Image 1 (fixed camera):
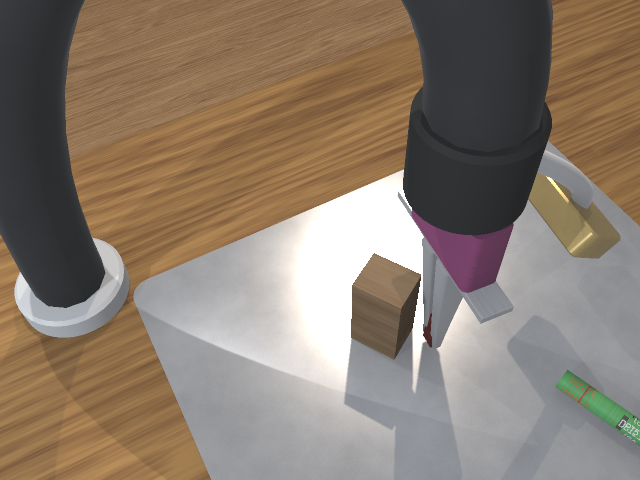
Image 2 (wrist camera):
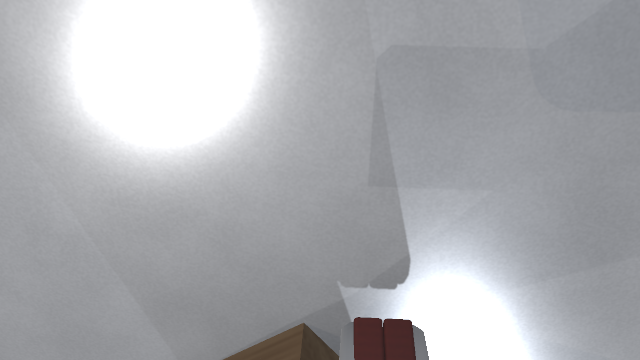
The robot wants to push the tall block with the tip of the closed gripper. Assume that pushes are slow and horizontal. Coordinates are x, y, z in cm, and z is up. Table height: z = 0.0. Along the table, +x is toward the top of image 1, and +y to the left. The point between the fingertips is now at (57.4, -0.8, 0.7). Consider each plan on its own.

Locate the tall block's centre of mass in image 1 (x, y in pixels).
(384, 308)

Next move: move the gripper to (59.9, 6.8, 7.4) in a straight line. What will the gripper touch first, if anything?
The tall block

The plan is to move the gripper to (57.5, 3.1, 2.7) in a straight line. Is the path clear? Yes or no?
No
